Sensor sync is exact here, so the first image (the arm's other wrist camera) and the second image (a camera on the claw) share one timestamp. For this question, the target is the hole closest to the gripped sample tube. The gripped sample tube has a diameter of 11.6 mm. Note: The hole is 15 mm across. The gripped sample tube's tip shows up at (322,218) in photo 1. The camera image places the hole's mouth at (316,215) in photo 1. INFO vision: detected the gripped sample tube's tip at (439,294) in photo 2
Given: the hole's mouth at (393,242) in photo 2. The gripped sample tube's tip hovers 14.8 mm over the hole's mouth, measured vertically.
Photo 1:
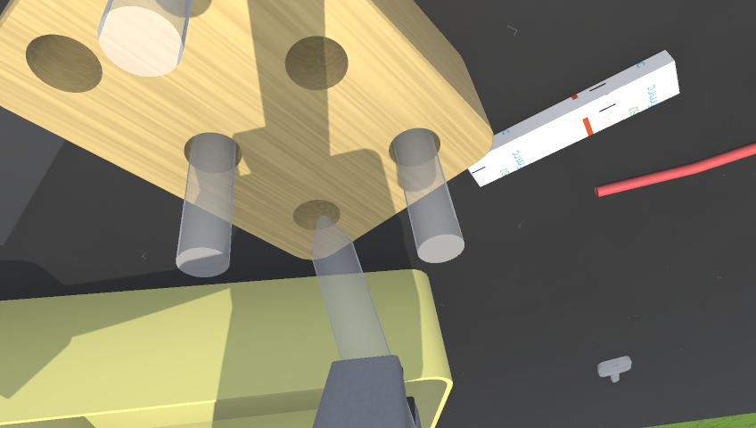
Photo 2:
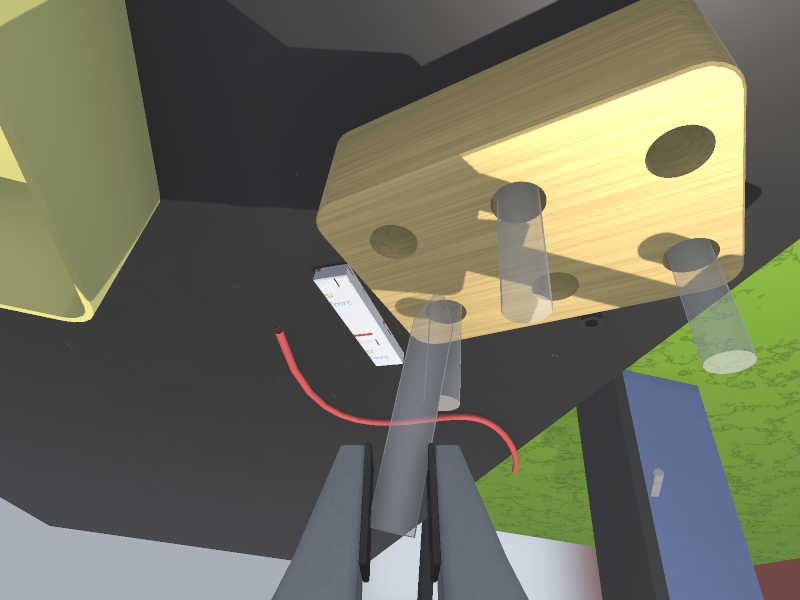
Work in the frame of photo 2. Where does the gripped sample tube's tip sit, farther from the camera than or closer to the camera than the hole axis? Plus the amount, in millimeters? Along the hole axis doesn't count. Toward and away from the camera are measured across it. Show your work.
Photo 2: leading end at (439,294), hole at (393,242)
Photo 1: leading end at (322,218), hole at (316,215)
Let g be the gap along the axis, d the offset away from photo 2's camera, and s the offset to the right in photo 2
s ≈ 15.4 mm
In photo 2 it looks 13.2 mm out along the axis: 0.72 g + 0.69 d - 0.05 s = 13.2
In photo 1 it looks 1.5 mm across the axis (right is positive): 0.98 d - 0.2 s = 1.5
Solving: g = 14.9 mm, d = 4.7 mm
So: 4.7 mm farther

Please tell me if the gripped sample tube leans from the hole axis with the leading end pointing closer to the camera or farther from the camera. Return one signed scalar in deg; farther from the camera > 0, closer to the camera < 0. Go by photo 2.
-9

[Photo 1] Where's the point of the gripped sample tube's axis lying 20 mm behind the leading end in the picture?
(341,280)

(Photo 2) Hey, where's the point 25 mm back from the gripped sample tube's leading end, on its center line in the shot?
(423,372)

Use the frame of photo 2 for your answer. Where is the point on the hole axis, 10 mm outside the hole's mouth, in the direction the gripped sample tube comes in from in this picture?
(390,266)

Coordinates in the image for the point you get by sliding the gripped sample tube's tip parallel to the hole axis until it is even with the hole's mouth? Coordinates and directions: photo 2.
(441,257)

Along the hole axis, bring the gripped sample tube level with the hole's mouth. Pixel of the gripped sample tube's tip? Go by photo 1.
(319,180)

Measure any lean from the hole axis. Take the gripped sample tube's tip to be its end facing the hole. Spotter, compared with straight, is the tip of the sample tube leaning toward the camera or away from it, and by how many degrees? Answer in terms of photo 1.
Toward the camera, 5°

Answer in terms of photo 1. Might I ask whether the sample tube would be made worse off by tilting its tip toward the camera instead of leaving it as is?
Yes
